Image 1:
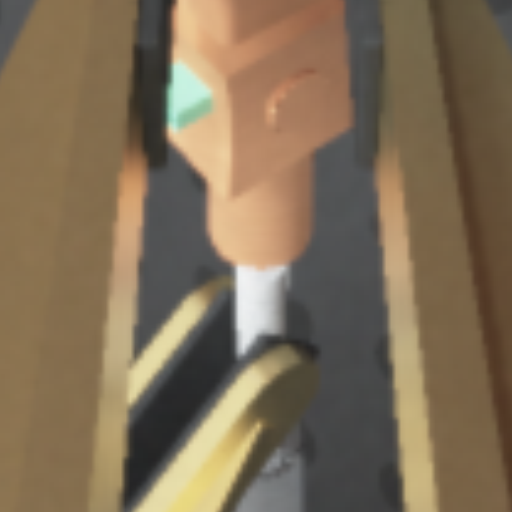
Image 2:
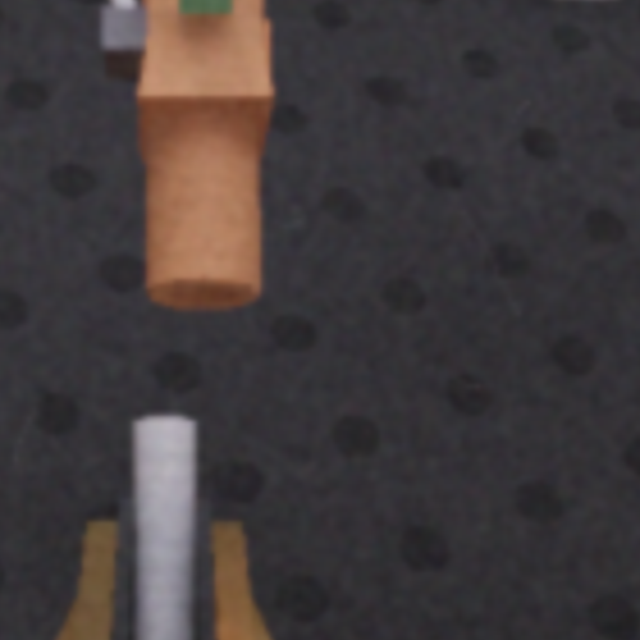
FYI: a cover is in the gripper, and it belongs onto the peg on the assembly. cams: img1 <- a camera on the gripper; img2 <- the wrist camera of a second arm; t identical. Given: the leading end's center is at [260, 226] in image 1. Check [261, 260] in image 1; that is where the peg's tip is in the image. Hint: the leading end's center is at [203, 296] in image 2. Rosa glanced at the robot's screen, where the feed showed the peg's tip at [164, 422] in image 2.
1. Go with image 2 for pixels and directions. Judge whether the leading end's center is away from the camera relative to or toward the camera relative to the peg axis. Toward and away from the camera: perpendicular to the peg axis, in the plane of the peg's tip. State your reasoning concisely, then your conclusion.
Image 2: leading end at [203, 296], peg at [164, 422]
Image 1: leading end at [260, 226], peg at [261, 260]
Let g be the gap along the axis, d the offset away from image 2's camera, and s the offset to the right in image 2
s ≈ 3.5 mm
In image 2 it looks 11.6 mm out along the axis: 0.99 g - 0.16 d = 11.6
In image 1 it looks 0.0 mm across the axis (right is positive): 0.81 d + 0.59 s = 0.0
Solving: g = 11.3 mm, d = -2.5 mm
So: toward
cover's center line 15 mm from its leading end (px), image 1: [260, 125]
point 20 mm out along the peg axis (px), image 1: [260, 134]
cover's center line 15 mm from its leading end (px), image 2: [202, 139]
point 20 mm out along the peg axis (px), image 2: [165, 213]
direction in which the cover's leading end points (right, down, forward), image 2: [0.00, 0.99, -0.14]
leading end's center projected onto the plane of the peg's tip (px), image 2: [203, 418]
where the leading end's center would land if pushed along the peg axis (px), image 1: [261, 296]
